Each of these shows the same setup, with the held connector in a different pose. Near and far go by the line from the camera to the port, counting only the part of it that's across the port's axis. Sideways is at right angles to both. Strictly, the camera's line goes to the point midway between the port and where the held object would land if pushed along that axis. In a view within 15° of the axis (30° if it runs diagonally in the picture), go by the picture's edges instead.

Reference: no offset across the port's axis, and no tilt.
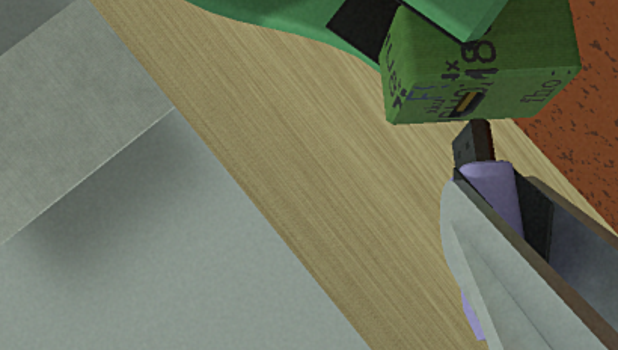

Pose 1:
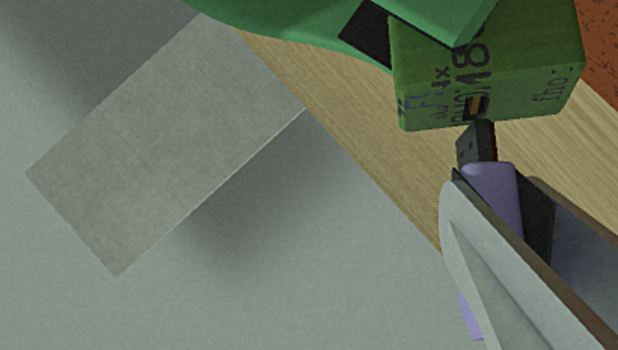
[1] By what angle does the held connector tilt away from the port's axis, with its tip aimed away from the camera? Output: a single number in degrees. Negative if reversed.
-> 0
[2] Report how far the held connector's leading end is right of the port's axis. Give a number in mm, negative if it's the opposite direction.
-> -0.7
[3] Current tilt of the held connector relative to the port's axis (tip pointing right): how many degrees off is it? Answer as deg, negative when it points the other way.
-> 2
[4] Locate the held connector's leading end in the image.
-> [475, 129]

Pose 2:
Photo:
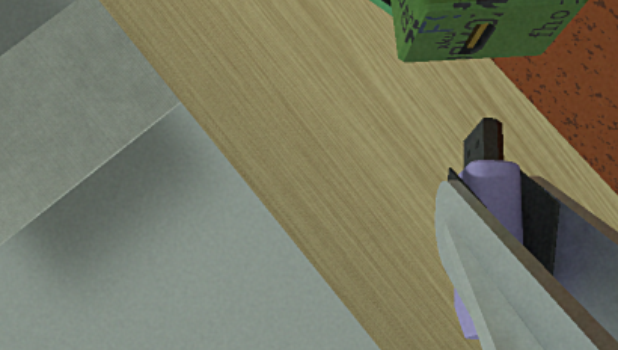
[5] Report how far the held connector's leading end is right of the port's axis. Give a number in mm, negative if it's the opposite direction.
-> -1.6
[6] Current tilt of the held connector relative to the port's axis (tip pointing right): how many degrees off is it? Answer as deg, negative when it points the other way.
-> 6
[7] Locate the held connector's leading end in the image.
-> [483, 129]

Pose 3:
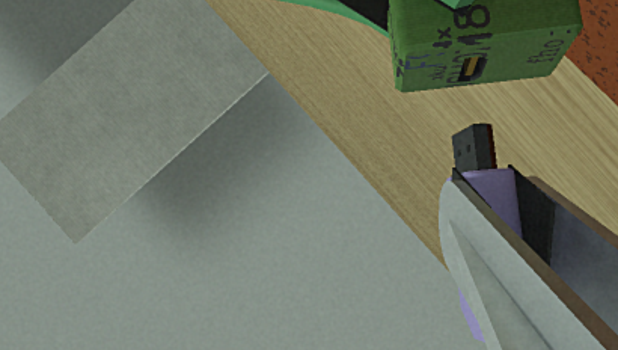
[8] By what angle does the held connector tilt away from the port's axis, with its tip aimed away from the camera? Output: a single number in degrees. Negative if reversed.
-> -8
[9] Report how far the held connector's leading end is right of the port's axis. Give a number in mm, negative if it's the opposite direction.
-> -1.6
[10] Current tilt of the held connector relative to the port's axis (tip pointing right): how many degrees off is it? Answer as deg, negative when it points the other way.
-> 1
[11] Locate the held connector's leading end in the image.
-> [472, 128]
